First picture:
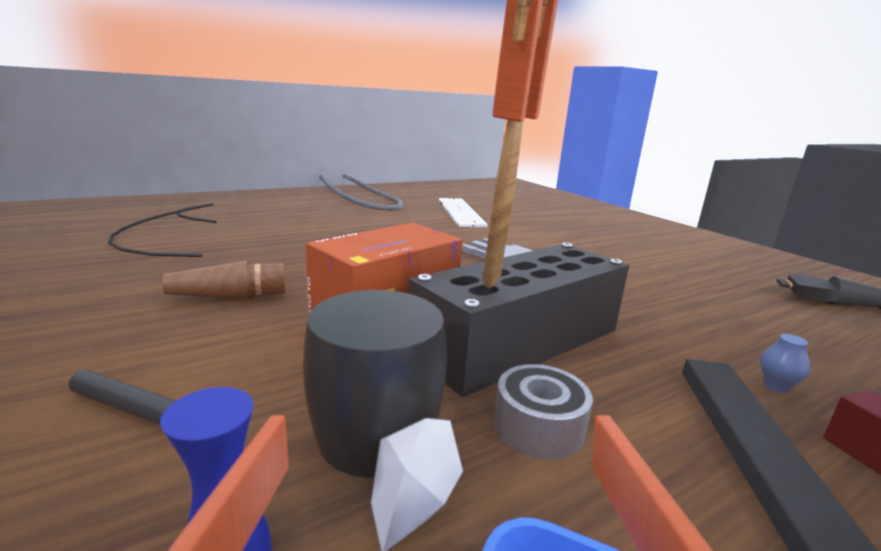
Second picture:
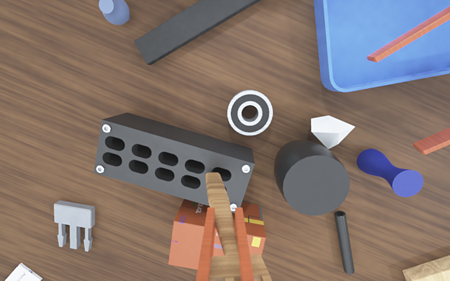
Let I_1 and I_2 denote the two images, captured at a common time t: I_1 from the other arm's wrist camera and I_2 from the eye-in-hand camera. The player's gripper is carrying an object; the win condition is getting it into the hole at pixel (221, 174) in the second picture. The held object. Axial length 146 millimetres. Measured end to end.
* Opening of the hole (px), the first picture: (483, 290)
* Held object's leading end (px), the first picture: (490, 284)
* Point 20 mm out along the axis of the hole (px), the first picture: (487, 249)
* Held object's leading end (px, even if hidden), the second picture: (212, 174)
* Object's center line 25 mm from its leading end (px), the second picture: (214, 184)
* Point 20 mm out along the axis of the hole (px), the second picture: (219, 185)
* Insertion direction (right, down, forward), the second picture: [0.06, -0.24, 0.97]
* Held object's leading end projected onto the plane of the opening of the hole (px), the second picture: (212, 174)
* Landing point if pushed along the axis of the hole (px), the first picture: (490, 285)
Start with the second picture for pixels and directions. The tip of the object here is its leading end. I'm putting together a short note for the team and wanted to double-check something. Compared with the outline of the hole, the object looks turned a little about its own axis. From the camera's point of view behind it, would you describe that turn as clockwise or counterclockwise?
Counterclockwise
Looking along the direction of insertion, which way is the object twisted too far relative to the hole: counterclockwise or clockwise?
counterclockwise
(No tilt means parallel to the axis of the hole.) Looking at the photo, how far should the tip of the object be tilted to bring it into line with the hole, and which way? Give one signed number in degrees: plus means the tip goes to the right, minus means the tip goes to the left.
8°
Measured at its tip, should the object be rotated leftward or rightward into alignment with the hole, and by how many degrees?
Rightward, 8°
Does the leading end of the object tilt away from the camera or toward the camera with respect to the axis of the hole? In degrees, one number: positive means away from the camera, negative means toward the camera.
10
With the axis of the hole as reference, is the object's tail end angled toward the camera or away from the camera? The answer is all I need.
Toward
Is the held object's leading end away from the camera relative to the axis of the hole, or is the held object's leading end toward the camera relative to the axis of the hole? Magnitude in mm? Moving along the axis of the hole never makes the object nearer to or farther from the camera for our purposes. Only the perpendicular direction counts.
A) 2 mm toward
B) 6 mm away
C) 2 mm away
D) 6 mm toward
C
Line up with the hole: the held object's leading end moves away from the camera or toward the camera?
Toward
